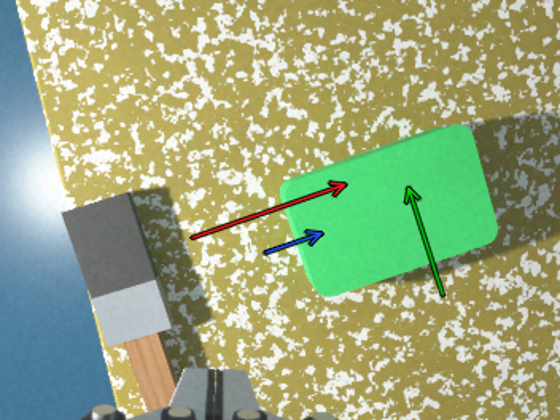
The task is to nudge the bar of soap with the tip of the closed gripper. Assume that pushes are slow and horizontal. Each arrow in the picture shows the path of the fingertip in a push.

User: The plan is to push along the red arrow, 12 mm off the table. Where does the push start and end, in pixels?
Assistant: From [192, 237] to [344, 184]

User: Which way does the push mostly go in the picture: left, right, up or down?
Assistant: right

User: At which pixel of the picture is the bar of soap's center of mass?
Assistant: [384, 210]

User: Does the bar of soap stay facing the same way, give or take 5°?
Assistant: No
